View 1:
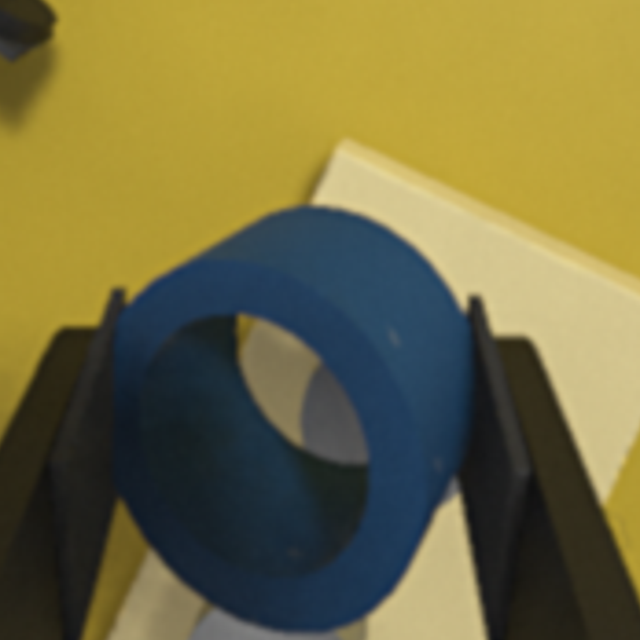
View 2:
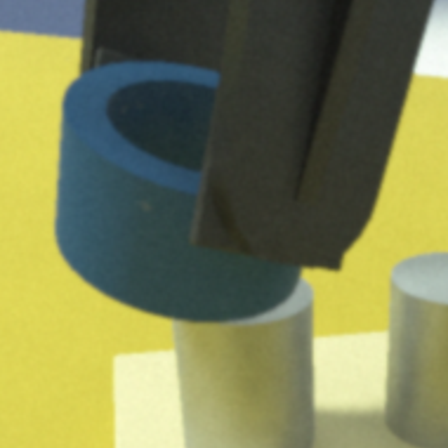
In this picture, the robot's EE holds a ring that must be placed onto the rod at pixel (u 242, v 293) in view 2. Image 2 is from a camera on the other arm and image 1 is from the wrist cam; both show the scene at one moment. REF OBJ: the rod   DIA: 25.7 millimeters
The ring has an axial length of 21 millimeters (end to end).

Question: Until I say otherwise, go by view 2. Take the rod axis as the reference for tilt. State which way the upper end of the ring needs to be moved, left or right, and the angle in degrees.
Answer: Left, 13 degrees

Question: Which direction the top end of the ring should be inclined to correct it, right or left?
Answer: It should be inclined to the left.

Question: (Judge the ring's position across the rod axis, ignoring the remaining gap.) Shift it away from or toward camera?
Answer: Away

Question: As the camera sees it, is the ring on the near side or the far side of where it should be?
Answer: the near side

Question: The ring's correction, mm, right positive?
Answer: 9 mm

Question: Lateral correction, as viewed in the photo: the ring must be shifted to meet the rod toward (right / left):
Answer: Right

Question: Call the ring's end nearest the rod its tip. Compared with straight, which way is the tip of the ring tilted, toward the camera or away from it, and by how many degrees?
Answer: Away from the camera, 13°
